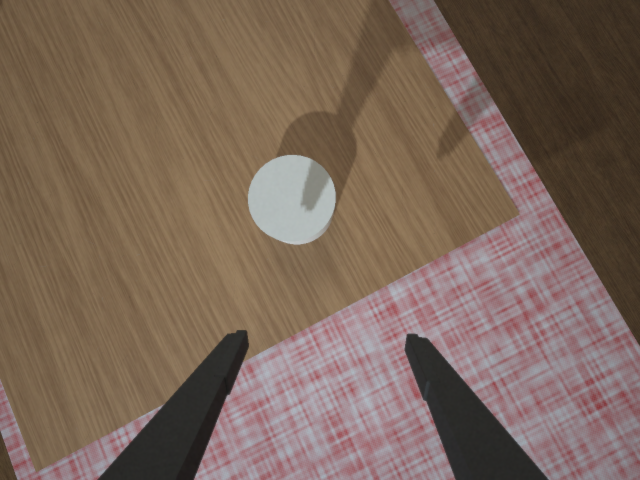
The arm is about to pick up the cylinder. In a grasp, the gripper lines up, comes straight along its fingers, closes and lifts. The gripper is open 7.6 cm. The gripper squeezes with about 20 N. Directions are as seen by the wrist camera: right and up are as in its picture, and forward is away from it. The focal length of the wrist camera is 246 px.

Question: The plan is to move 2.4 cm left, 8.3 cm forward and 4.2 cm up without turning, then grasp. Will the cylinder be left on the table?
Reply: Yes.
